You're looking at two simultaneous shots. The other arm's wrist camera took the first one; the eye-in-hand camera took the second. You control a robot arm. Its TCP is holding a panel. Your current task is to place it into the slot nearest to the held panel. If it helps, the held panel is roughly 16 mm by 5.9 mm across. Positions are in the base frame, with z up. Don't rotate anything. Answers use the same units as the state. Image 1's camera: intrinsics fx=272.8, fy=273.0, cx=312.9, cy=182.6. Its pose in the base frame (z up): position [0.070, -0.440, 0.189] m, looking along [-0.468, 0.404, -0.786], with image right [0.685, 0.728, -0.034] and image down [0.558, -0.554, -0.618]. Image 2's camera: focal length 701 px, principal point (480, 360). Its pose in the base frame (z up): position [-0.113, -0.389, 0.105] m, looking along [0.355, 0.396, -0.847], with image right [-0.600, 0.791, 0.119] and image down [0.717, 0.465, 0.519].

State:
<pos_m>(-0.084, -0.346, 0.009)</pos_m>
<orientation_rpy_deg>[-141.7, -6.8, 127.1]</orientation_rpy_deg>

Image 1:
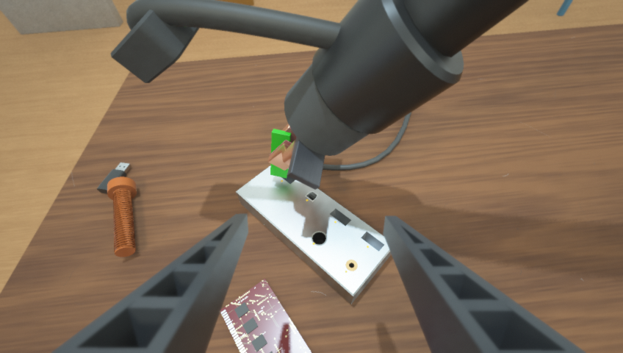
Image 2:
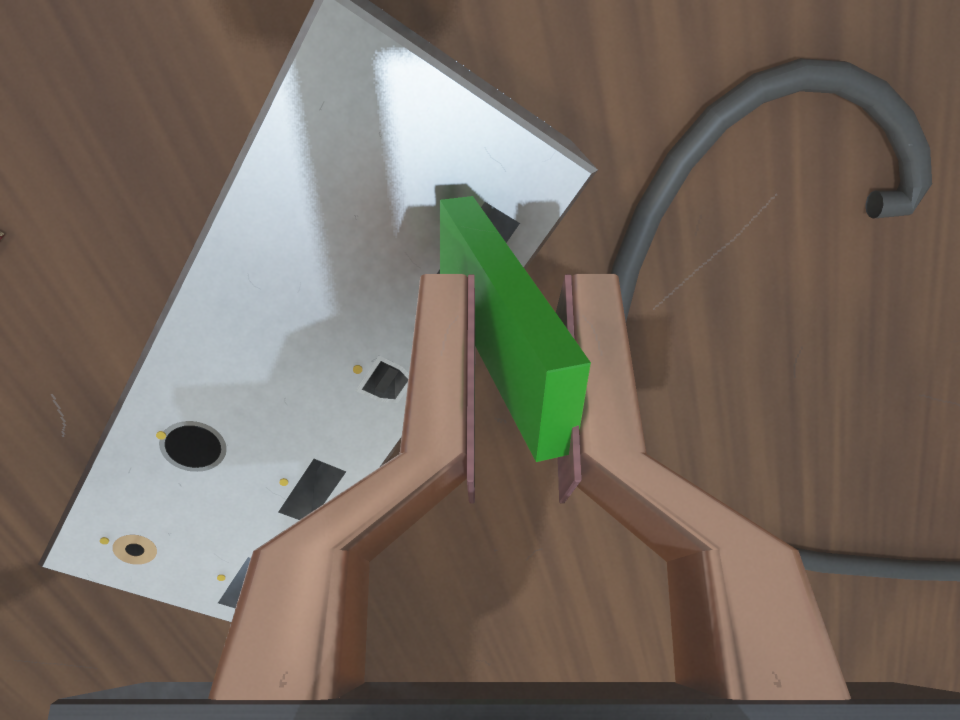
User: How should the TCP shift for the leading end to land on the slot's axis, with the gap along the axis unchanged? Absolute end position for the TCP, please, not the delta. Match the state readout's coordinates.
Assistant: (-0.082, -0.339, 0.009)
